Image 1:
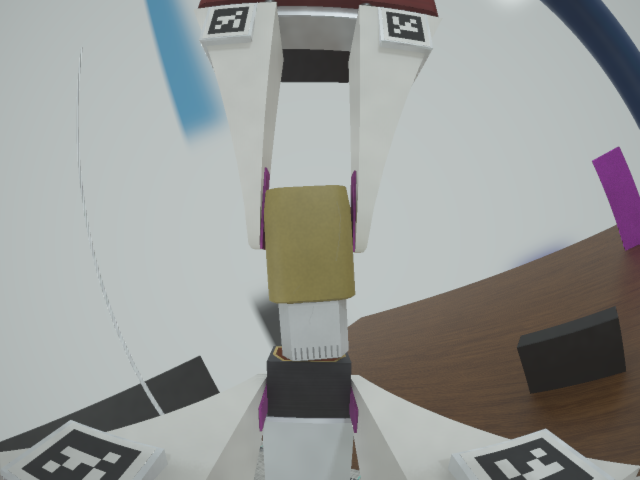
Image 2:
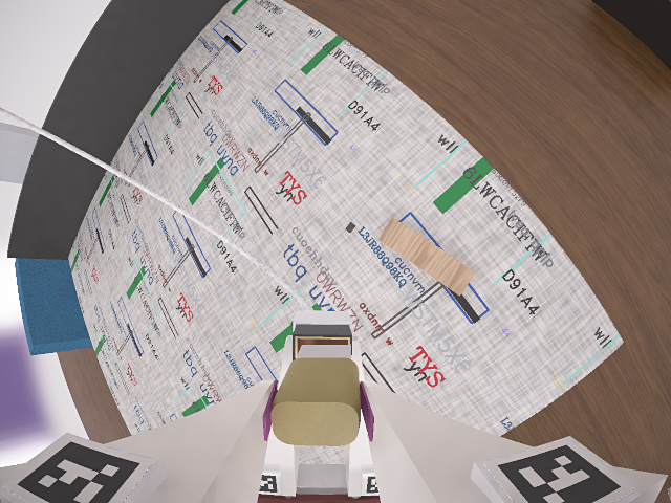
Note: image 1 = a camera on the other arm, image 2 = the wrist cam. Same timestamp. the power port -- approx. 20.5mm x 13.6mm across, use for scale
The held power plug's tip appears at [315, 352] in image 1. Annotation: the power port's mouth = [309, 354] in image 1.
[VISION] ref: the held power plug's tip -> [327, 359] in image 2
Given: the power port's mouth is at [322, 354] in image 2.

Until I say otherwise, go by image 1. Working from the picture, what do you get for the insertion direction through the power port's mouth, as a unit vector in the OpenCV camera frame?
[-0.02, 1.00, -0.08]
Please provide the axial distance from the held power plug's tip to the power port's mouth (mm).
1.0 mm
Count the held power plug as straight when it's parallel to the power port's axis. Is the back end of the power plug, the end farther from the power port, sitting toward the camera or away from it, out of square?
Toward the camera
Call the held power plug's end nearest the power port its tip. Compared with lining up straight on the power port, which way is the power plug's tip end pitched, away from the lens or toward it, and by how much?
Away from the lens, 3.0°
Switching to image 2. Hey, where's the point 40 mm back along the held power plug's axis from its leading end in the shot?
[317, 409]
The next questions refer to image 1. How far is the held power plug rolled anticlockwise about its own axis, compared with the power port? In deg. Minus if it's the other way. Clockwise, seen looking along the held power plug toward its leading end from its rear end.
2.8
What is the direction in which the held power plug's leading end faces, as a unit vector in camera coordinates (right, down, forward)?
[0.06, 1.00, -0.03]
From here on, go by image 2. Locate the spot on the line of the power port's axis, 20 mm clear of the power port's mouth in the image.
[322, 372]
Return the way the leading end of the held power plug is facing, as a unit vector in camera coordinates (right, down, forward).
[0.05, -0.05, 1.00]
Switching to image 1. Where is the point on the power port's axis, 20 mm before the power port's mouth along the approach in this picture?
[310, 290]
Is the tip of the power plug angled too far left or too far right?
Too far right
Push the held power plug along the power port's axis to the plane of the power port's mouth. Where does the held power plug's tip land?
[315, 355]
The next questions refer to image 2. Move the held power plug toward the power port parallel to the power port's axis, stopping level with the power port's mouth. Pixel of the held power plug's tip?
[327, 358]
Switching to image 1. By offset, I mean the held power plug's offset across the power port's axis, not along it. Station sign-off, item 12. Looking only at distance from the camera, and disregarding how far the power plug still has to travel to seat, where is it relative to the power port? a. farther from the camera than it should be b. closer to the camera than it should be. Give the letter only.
b
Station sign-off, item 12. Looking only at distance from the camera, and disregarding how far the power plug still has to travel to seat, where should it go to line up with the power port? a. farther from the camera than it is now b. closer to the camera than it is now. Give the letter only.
a
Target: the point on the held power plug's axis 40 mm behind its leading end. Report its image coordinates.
[307, 220]
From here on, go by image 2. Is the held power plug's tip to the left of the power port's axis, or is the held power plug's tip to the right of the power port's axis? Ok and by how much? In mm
Right, 1.9 mm
